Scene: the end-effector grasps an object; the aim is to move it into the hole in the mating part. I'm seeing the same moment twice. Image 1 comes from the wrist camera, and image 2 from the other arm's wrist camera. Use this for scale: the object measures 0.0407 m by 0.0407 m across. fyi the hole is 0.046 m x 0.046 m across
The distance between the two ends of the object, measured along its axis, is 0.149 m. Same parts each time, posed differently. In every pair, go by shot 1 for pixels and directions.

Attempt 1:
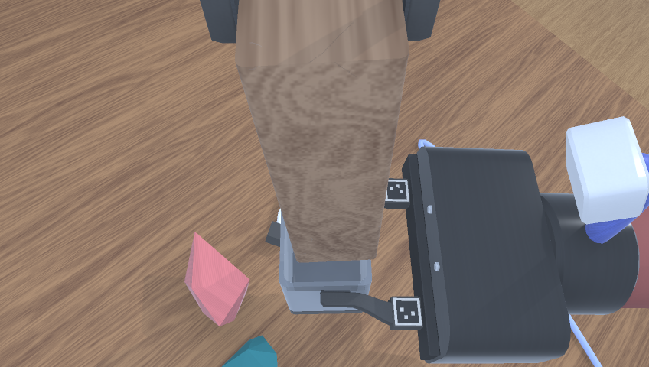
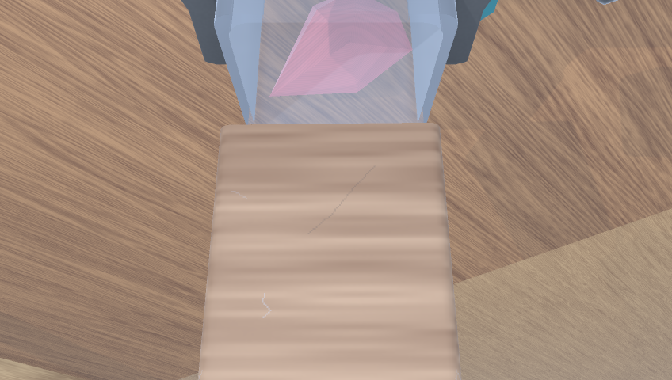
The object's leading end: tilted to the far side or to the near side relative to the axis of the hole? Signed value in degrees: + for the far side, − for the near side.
0
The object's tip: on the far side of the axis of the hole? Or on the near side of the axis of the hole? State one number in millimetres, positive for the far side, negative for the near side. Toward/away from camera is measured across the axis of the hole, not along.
1
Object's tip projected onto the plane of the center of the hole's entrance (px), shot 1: (334, 240)

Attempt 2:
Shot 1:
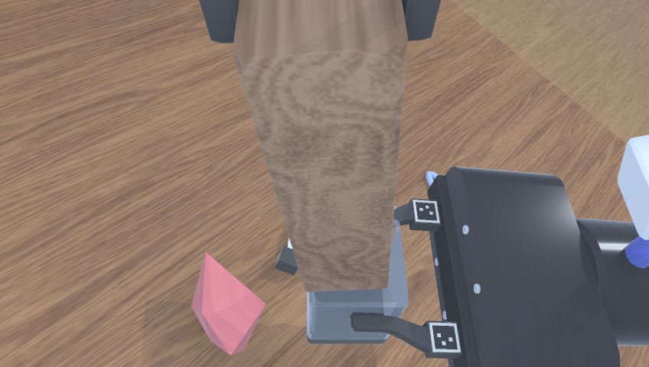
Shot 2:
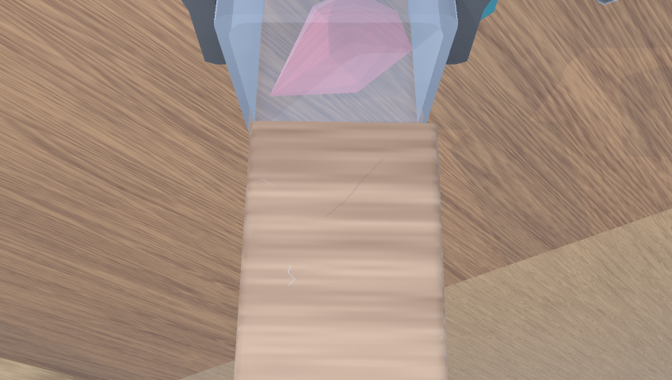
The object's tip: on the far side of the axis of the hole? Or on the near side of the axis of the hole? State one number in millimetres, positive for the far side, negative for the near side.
-4
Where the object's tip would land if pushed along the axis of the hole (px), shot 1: (342, 263)

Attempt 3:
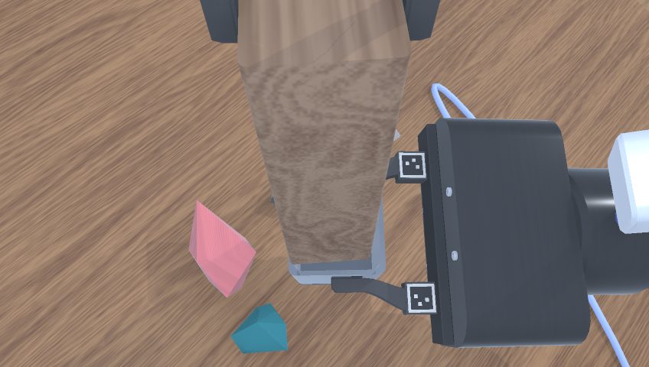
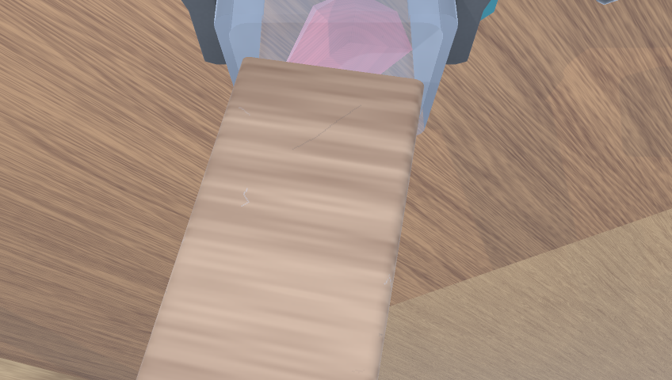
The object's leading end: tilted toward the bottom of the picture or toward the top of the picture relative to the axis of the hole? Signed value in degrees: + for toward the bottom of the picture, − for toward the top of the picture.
11
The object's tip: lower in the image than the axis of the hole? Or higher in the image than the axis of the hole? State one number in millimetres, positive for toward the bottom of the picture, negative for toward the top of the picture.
0
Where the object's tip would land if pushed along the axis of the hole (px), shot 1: (327, 226)
